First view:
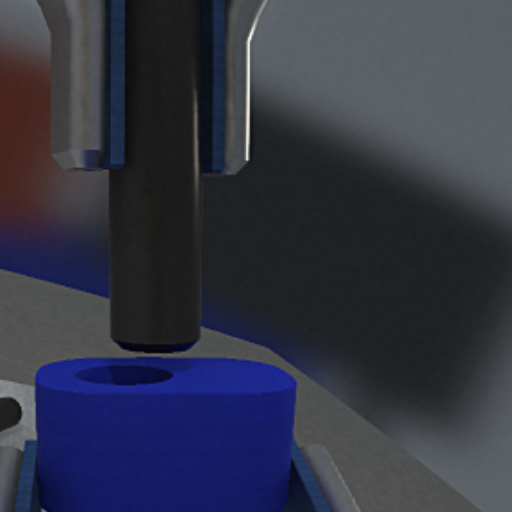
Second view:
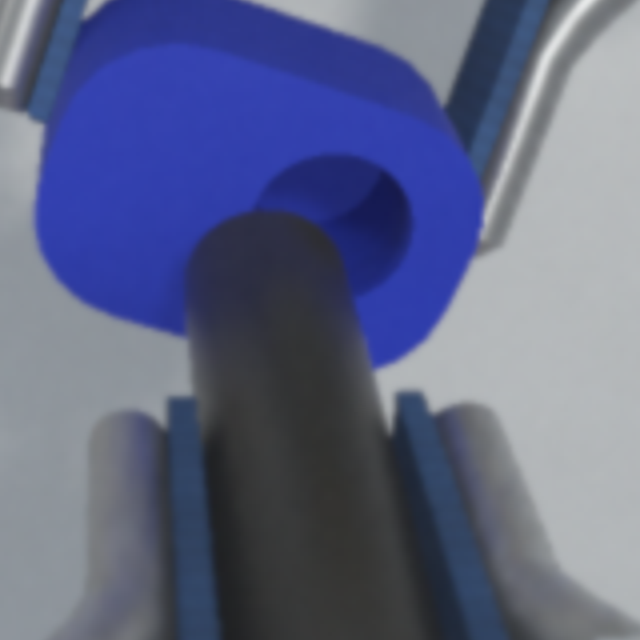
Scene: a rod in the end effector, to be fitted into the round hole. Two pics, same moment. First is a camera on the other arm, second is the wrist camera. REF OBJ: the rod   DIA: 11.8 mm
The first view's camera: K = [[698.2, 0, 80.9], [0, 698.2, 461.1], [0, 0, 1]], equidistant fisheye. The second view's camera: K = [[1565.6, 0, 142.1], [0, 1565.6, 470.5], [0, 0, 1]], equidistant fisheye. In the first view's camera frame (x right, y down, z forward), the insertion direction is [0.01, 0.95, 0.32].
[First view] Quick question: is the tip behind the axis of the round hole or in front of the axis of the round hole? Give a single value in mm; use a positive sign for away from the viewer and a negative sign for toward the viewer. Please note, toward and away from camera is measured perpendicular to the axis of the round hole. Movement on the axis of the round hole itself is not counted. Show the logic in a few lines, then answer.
The first view: tip at [155, 347], round hole at [124, 374]
The second view: tip at [263, 274], round hole at [331, 229]
Let g be the gap along the axis, d the offset away from the first view's camera, and s the offset to the right in the first view
s ≈ 3.9 mm
In the first view it looks 3.6 mm out along the axis: 0.98 g + 0.2 d = 3.6
In the second view it looks -5.7 mm across the axis (right is positive): -0.65 d - 0.76 s = -5.7
Solving: g = 2.8 mm, d = 4.2 mm
Answer: 4.2
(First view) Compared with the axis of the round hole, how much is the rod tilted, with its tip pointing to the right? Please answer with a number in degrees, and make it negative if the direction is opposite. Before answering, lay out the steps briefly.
Tip at [155, 347]
30 mm back along its center line: [155, 116]
If it were straight, that would be at [154, 116]
The difference has a component of 0.1 px to the right
At about 7.95 px/mm, that's 0.1 / 7.95 = 0.0 mm
Its rear end leans asin(0.0 / 30) = 0° that way
Answer: 0
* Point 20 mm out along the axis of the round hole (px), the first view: [123, 214]
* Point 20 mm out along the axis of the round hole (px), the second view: [369, 366]
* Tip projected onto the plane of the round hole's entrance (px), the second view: [260, 257]
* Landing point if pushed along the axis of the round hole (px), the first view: [154, 368]
